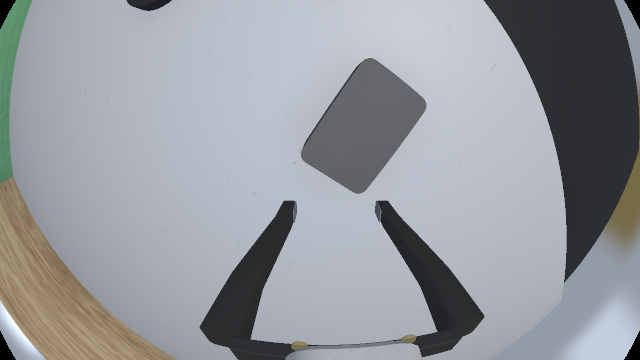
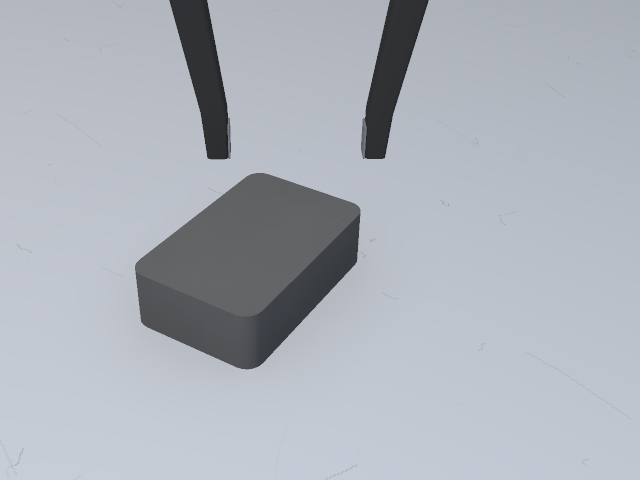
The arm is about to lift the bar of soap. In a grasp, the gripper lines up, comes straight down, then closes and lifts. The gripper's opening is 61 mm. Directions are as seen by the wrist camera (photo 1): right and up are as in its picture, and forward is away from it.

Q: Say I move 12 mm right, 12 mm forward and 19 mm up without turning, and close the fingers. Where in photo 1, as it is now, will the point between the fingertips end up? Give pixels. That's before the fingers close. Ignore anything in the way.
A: (349, 181)

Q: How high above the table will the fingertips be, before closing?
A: 13 mm

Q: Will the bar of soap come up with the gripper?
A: No.
